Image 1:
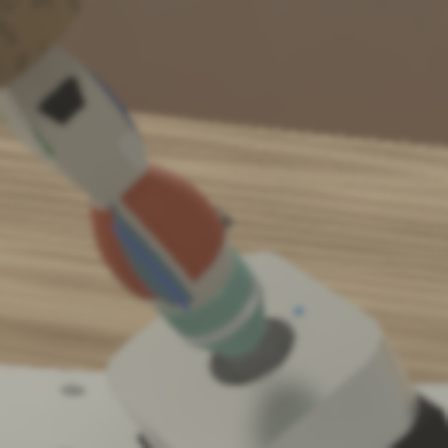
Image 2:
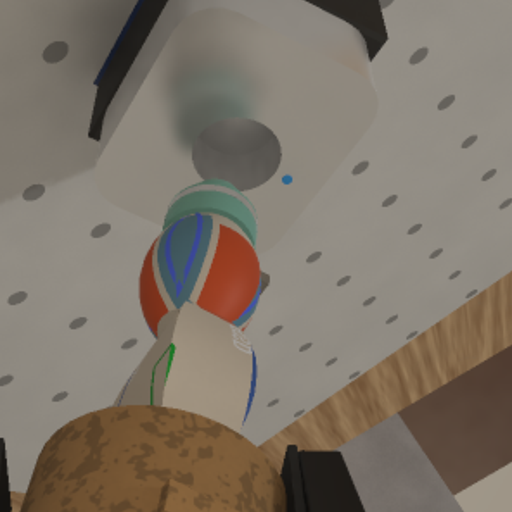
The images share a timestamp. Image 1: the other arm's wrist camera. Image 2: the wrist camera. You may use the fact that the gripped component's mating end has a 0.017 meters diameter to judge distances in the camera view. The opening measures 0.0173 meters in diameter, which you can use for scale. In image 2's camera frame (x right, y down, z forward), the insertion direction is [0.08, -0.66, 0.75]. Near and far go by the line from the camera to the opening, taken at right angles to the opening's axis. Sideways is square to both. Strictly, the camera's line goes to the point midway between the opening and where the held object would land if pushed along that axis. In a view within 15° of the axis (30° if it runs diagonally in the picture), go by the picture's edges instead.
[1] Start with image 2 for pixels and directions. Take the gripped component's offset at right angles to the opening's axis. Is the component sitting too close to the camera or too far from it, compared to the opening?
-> Too far

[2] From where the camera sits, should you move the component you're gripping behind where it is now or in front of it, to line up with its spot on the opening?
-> In front

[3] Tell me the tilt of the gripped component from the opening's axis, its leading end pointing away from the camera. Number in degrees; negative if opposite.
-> 4

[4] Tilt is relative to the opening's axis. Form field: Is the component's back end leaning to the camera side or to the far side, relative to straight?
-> The back end leans 4° to the camera side.

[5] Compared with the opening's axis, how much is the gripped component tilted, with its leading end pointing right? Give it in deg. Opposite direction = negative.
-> 5

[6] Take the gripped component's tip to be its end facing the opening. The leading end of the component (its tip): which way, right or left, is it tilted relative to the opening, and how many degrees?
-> Right, 5°

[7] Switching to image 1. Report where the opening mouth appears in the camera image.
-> (251, 350)

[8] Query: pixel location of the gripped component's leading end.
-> (243, 335)

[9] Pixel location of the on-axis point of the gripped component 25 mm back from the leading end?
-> (166, 244)

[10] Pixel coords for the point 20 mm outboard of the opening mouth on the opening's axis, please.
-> (204, 274)

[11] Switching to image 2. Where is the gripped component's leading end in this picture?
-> (215, 199)

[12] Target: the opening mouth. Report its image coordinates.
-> (236, 155)

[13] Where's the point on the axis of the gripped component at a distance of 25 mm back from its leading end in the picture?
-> (201, 277)

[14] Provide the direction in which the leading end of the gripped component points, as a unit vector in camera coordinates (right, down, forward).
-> [0.17, -0.60, 0.79]

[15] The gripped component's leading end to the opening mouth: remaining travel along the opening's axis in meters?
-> 0.0084 m

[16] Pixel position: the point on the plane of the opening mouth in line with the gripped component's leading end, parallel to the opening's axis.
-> (216, 174)

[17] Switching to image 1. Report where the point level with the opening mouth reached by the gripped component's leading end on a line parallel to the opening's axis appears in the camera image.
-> (262, 367)
